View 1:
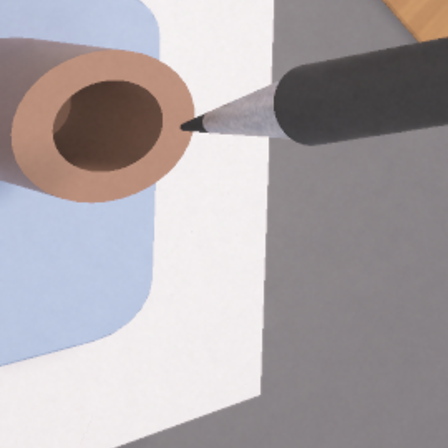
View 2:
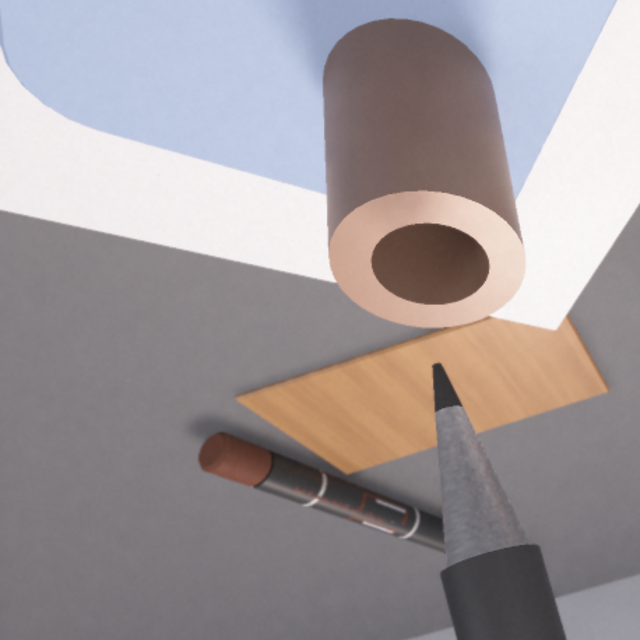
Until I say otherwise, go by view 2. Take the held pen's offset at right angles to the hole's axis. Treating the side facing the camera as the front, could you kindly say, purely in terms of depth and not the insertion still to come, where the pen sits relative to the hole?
Behind it
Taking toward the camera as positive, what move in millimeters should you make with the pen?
3.7 mm
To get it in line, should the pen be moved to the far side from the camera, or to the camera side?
To the camera side, 3.7 mm.
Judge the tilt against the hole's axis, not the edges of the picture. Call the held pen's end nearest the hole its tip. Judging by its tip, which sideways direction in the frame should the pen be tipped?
Right
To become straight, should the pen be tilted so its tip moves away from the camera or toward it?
It should be tilted so its tip moves away from the camera.
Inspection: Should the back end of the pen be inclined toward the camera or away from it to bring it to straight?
The back end should be inclined 13° toward the camera.
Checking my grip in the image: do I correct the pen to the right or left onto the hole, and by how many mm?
Right, 0.7 mm
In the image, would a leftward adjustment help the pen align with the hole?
No
